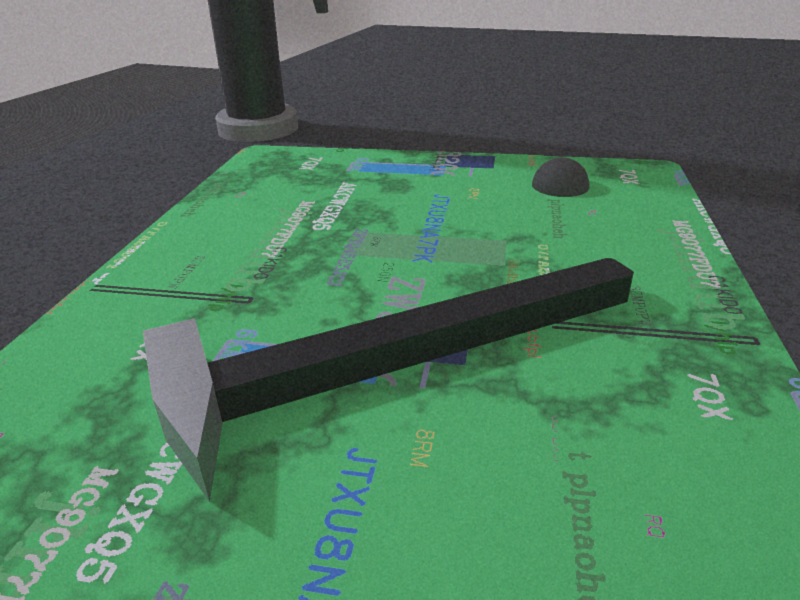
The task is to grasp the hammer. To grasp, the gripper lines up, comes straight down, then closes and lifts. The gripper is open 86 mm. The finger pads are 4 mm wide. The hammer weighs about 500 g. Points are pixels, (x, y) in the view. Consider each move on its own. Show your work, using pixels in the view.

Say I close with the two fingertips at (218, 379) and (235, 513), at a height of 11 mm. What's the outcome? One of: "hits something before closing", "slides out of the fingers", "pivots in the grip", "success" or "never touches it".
Way in: a finger hits the hammer at (218, 364).
Answer: hits something before closing

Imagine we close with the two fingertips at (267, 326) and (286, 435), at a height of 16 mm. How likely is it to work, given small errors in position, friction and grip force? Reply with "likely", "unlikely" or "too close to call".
Way in: clear.
The fingers overlap it by 3 mm from their tips.
Width at the pads: 23 mm
Once gripped, the pads press on it head-on.
Weight: about 500 g
Center of mass: (224, 380), 25 mm horizontally from the middle of where it's gripped
The pads can hold that.
Answer: likely

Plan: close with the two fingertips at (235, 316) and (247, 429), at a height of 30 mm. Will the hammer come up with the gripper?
Way in: clear.
Between the pads: nothing. They close 11 mm short of it.
Answer: No
